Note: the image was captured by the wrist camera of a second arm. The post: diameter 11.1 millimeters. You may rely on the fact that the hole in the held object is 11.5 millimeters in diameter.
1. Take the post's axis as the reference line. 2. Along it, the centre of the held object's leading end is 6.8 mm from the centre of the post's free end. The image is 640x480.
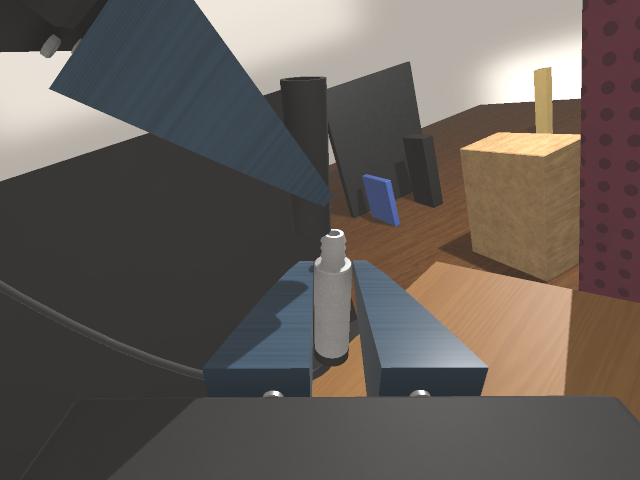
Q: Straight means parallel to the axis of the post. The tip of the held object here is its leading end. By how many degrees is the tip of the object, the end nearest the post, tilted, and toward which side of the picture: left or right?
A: 2° to the right
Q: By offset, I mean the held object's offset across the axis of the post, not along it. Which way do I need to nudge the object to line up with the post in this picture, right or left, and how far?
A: Right, 8.8 mm
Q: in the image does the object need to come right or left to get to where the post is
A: right
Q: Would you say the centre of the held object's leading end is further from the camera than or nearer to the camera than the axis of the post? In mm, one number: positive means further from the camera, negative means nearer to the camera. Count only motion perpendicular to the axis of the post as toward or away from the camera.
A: -10.9
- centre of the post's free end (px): (333, 233)
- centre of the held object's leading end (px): (311, 230)
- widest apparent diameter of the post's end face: 20 px
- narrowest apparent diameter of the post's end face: 9 px
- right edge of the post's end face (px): (343, 233)
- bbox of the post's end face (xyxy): [323, 228, 343, 237]
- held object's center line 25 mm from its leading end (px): (308, 168)
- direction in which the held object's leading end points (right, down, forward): [0.04, 0.87, 0.48]
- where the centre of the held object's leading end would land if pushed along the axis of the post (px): (312, 245)
